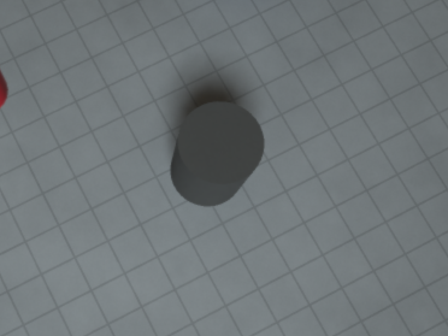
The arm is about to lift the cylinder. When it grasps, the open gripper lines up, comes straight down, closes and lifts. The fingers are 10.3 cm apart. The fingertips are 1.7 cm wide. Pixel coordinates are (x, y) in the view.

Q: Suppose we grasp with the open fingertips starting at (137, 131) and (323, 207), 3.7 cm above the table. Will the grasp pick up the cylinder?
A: Yes
